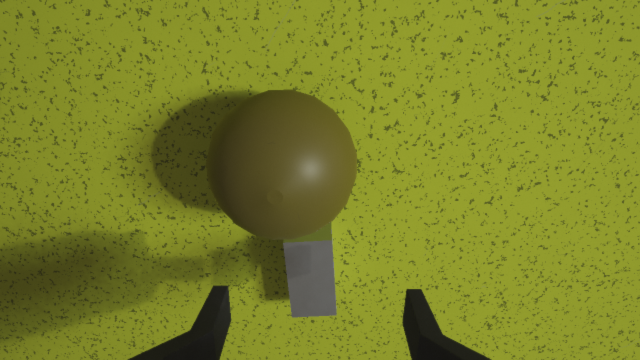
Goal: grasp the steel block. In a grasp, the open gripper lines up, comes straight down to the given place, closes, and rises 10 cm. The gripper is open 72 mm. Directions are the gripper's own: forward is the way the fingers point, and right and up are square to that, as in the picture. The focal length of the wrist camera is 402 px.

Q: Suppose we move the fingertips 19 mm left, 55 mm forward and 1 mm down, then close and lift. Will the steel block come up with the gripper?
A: No.

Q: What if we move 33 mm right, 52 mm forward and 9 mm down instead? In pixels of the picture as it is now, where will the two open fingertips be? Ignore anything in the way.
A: (311, 252) and (445, 254)

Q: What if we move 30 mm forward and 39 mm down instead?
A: (247, 324) and (385, 326)

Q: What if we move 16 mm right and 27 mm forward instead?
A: (274, 265) and (426, 268)

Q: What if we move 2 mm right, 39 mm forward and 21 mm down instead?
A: (252, 285) and (390, 288)

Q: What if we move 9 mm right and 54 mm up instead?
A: (245, 184) and (445, 187)

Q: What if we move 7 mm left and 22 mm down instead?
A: (217, 343) and (382, 346)

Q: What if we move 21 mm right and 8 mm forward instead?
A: (281, 291) and (448, 294)

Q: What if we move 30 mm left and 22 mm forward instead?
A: (175, 269) and (331, 272)
